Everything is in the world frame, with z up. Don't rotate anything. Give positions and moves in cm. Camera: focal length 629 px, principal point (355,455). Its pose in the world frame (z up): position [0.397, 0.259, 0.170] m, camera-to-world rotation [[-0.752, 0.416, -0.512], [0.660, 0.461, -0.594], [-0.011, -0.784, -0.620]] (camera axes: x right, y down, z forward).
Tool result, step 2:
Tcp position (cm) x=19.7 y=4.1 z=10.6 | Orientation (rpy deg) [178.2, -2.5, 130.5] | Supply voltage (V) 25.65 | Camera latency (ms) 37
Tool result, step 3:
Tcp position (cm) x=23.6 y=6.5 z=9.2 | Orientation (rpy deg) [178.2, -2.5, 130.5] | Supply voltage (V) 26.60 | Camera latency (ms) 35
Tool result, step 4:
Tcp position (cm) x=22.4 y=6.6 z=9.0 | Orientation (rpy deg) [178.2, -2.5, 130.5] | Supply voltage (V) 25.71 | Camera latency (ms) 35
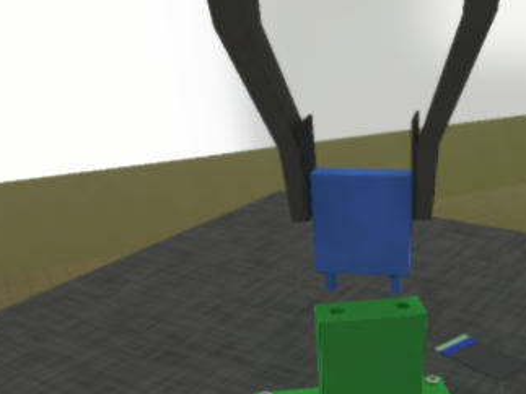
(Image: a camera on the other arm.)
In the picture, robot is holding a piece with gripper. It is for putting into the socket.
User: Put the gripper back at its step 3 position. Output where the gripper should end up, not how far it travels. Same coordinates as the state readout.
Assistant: x=23.6 y=6.5 z=9.2
